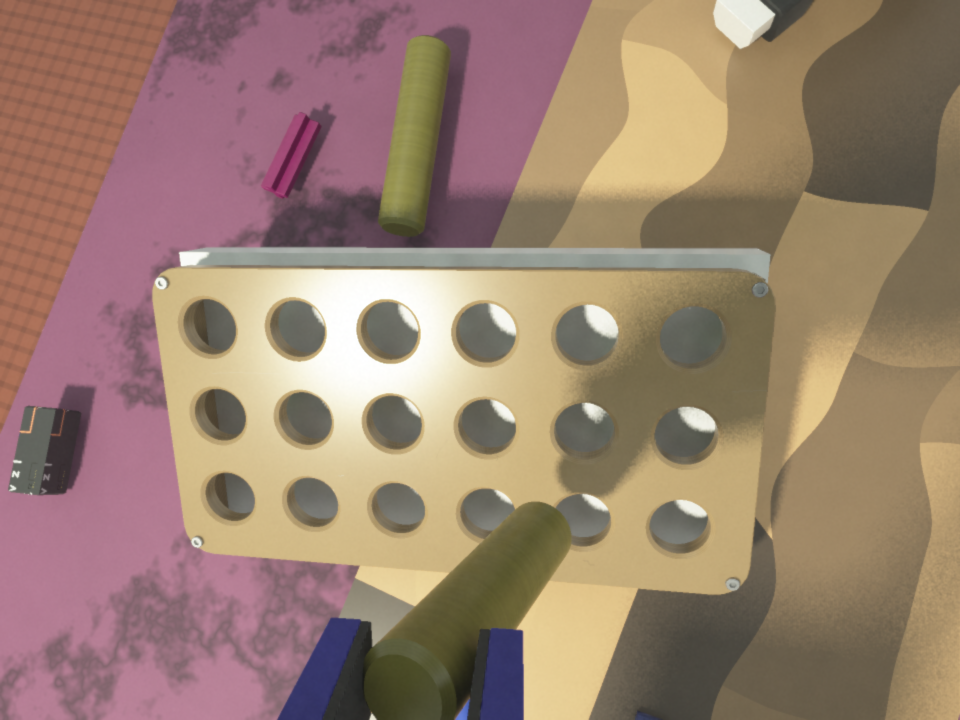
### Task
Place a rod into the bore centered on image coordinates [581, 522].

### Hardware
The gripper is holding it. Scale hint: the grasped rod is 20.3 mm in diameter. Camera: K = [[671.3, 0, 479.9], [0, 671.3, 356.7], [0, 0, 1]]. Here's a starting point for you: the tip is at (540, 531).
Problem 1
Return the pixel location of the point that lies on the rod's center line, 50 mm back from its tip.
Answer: (479, 604)

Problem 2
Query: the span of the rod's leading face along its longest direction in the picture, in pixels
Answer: 55 px

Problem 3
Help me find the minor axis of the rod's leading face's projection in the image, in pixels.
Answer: 48 px

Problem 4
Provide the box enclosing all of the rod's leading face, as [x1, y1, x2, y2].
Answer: [515, 505, 566, 557]

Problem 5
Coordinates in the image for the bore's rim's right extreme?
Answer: (611, 526)

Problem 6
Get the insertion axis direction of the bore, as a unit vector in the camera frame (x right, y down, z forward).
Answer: [0.16, -0.26, 0.95]

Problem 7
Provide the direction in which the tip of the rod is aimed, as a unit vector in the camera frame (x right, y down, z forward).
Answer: [0.37, -0.11, 0.92]

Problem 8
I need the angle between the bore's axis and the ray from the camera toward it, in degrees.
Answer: 28 degrees

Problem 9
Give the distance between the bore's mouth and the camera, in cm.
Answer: 24.6 cm

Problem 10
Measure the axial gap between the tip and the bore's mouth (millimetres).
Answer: 32 mm

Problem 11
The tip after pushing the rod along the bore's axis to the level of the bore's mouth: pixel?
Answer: (547, 486)

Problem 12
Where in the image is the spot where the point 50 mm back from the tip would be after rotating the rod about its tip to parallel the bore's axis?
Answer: (524, 639)

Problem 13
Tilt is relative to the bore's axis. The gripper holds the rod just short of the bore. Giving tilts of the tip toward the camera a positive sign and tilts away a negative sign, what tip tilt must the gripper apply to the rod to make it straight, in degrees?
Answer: +7°

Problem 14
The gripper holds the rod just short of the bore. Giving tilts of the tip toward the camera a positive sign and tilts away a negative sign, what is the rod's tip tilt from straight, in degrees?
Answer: -7°

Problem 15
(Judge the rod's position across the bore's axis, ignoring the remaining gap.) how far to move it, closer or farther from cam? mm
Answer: farther, 12 mm

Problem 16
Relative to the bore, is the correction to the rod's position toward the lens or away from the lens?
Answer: Away from the lens
